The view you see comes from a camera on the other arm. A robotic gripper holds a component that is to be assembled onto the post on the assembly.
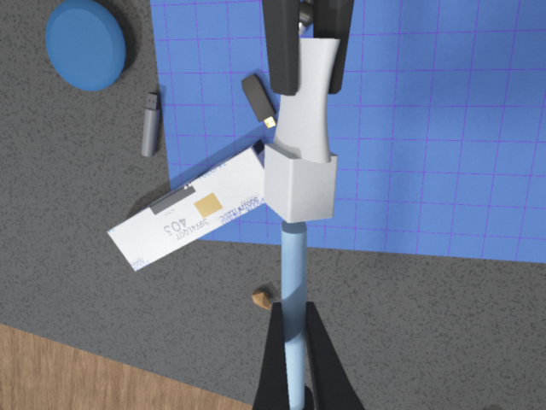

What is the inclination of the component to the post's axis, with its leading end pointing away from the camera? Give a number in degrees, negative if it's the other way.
+1
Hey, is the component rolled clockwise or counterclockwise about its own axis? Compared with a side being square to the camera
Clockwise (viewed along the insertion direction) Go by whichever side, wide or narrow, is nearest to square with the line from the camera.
counterclockwise
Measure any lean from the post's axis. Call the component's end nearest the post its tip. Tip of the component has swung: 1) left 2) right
1
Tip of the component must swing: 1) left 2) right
2
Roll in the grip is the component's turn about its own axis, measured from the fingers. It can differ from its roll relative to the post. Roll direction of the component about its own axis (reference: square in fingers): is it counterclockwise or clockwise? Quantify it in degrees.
0°
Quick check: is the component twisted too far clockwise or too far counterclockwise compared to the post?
counterclockwise
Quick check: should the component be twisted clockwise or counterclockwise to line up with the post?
clockwise
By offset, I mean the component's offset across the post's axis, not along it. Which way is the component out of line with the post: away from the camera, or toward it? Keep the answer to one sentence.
It is out of line away from the camera.
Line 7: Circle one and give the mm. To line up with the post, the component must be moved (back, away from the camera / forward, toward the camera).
Forward, toward the camera, 1.5 mm
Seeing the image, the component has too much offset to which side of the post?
The right
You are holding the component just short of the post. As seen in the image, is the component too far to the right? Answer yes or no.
Yes
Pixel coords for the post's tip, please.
[294, 226]
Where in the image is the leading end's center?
[297, 209]
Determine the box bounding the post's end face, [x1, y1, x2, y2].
[281, 219, 307, 233]
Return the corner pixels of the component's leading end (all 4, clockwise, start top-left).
[262, 201], [305, 196], [334, 217], [287, 223]
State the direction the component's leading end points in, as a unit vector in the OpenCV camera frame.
[-0.03, 0.94, 0.34]
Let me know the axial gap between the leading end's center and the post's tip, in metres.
0.0046
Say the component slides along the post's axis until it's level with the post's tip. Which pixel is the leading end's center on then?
[297, 224]
